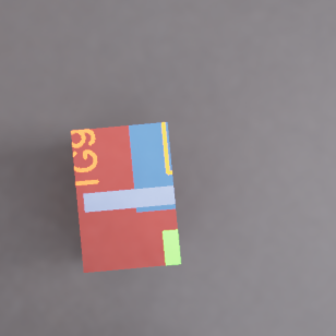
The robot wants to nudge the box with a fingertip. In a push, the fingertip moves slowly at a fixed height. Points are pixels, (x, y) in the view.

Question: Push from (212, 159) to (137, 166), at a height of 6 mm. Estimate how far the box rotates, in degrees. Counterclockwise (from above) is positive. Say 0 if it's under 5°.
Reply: 29
